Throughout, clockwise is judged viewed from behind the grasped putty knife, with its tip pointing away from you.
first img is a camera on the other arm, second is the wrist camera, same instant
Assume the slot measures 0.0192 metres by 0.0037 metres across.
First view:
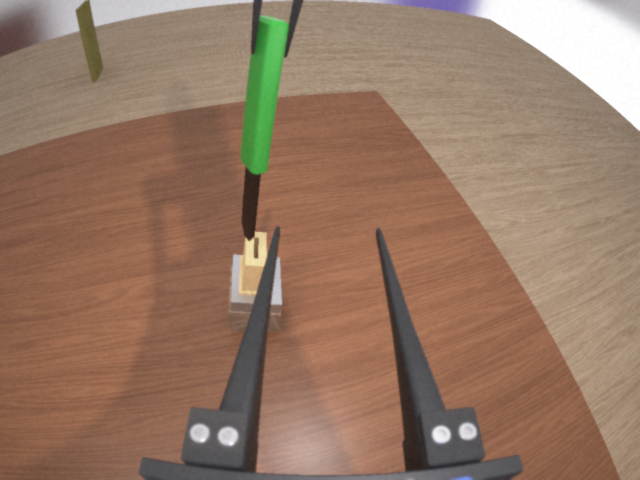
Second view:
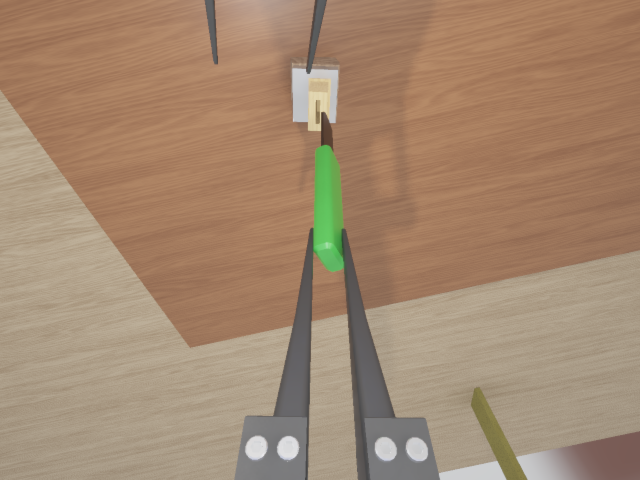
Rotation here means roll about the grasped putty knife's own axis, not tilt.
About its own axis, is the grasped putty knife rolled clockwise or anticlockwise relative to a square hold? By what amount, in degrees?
25.5° anticlockwise

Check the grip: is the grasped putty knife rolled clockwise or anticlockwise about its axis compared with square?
Anticlockwise
